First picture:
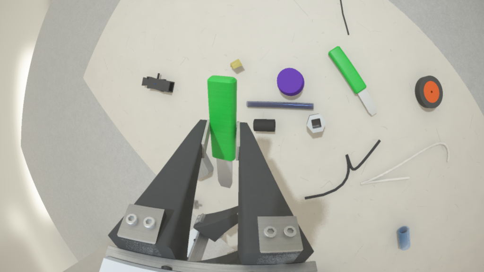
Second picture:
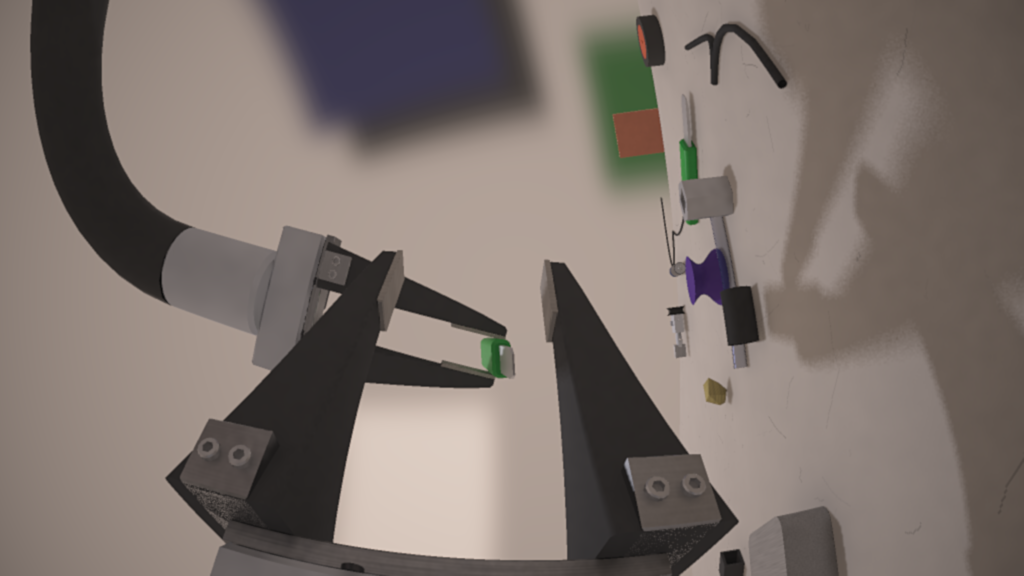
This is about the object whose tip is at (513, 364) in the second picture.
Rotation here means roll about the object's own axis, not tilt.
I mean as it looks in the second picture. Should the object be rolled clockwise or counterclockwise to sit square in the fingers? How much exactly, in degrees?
clockwise, 17°
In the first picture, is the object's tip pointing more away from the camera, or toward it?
away
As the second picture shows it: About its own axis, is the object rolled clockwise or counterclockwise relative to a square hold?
counterclockwise
